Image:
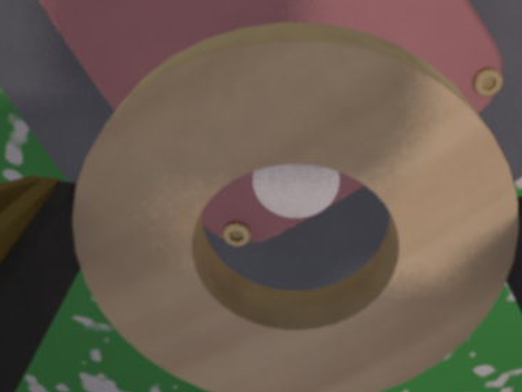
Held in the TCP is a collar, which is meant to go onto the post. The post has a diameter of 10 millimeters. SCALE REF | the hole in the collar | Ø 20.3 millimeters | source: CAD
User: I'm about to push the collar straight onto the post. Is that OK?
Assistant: Yes. It's lined up and straight, so slide it straight on.
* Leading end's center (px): [295, 217]
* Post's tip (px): [296, 181]
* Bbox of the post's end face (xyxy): [252, 143, 339, 217]
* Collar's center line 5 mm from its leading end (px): [295, 241]
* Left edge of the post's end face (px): [252, 181]
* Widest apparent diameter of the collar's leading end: 405 px
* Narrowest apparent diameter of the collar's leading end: 341 px
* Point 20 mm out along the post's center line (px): [295, 277]
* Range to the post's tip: 8.2 cm
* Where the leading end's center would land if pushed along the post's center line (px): [295, 191]
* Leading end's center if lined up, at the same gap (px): [295, 207]
